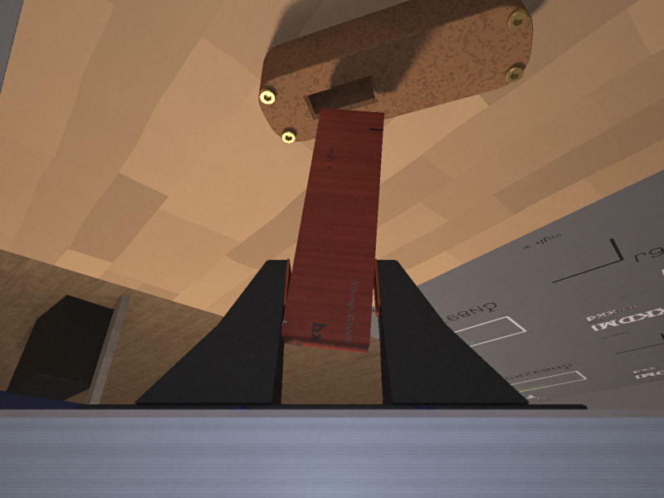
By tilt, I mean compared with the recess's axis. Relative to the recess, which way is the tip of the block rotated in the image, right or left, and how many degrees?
Right, 8 degrees

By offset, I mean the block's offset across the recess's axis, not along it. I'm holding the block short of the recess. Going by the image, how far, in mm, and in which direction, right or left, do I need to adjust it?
3 mm, left

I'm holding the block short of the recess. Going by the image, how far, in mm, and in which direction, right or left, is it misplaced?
3 mm, right

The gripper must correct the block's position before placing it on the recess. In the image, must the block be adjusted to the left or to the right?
To the left

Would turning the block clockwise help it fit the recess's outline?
No.

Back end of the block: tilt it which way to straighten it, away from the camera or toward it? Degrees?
Toward the camera, 4°

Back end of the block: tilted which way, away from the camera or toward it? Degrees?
Away from the camera, 4°

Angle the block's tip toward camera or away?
away

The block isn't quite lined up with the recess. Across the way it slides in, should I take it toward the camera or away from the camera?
toward

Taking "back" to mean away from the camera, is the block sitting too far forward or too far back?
too far back

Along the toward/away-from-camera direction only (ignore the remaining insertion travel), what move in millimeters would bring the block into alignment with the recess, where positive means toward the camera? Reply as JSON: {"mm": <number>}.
{"mm": 2}
